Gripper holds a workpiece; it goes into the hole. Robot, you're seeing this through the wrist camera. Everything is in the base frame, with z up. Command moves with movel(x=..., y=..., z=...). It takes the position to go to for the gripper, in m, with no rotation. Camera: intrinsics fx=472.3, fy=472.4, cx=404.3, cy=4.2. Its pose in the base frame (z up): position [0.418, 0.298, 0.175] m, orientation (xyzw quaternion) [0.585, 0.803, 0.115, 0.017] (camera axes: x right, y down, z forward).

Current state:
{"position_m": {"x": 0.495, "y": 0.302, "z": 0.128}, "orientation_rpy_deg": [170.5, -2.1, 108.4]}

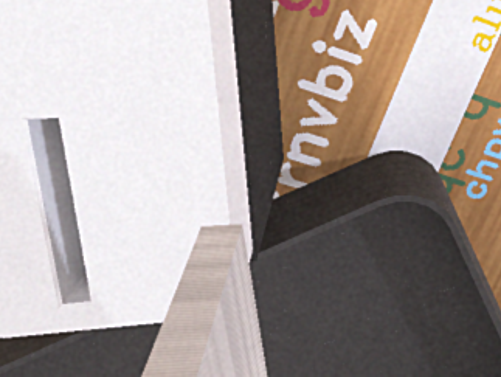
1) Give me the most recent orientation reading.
[170.5, -2.1, 108.4]
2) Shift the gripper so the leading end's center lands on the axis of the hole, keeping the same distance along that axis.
movel(x=0.508, y=0.258, z=0.128)
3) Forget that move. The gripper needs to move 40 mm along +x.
movel(x=0.535, y=0.302, z=0.128)
